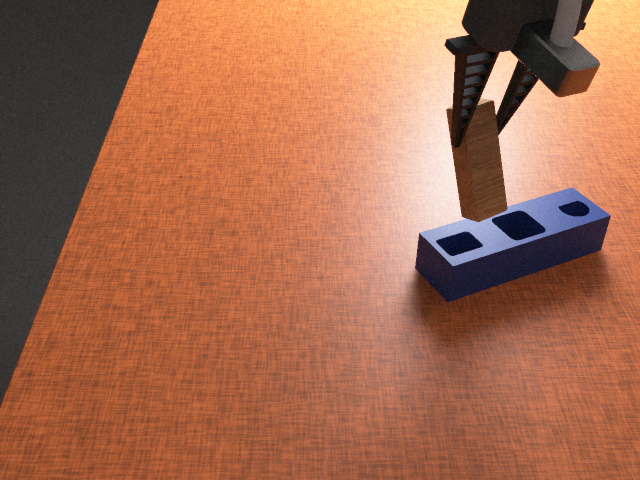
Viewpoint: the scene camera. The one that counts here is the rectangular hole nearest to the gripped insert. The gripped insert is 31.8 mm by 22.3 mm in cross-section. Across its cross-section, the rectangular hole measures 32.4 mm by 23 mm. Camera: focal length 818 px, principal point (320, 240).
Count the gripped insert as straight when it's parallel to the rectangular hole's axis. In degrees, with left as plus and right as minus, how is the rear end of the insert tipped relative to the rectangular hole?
+16.0°
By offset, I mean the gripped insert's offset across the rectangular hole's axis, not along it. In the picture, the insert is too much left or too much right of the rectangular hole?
Too much right
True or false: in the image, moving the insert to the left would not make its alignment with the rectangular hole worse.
True
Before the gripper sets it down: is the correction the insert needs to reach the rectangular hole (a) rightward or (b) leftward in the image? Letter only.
b
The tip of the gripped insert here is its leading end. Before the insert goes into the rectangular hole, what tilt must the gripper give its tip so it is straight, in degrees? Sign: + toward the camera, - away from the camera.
-12.3°
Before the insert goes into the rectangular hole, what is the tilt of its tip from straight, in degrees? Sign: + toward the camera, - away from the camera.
+12.3°
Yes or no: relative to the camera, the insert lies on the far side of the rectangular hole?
Yes
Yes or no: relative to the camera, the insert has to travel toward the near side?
Yes
